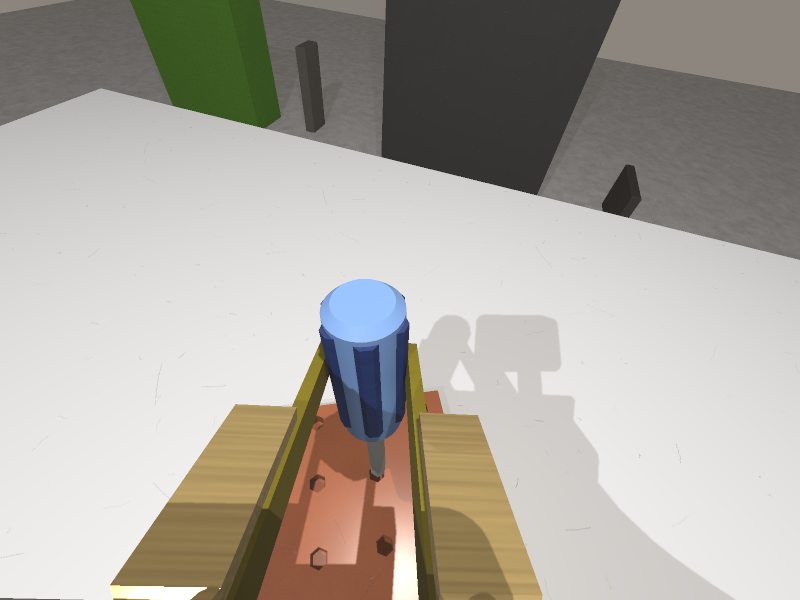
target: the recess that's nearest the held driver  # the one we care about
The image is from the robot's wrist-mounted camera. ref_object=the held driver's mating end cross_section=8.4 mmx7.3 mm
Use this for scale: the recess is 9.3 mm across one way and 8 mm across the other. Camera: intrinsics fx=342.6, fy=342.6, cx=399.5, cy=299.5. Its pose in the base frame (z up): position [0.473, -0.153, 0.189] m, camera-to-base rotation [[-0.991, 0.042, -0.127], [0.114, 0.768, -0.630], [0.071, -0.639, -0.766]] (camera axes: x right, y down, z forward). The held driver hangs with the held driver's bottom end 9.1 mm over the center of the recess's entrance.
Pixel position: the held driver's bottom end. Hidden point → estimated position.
(378, 469)
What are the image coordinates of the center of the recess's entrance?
(376, 473)
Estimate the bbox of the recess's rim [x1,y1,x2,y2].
[369, 465, 384, 481]
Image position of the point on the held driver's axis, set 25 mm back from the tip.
(376, 451)
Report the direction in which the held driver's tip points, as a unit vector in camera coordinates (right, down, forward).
[-0.01, 0.71, 0.71]
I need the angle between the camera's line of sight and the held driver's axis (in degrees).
18.7
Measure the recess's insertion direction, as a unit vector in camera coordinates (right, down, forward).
[-0.07, 0.64, 0.77]
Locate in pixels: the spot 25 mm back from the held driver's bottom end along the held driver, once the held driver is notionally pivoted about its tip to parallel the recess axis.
(379, 456)
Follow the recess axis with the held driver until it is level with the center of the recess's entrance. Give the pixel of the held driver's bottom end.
(377, 473)
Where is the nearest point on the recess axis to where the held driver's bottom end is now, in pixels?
(377, 469)
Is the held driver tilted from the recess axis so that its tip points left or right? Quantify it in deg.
3.3 degrees right
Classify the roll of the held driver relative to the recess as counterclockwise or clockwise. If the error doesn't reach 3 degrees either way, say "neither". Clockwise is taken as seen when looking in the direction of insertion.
clockwise
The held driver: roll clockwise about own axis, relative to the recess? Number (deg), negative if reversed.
+10.6
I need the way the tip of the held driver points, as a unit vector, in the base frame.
[-0.05, 0.09, -0.99]
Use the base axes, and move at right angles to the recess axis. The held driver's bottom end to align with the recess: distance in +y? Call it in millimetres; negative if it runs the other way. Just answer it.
0
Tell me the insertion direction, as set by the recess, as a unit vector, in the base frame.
[0.00, 0.00, -1.00]
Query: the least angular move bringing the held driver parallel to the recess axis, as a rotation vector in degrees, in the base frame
[-5, -3, 0]
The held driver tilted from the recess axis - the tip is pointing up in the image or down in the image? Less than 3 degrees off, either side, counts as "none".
down
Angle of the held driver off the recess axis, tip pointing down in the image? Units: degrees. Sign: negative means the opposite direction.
+5.1
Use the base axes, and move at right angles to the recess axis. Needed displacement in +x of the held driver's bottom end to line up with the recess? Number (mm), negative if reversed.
+1
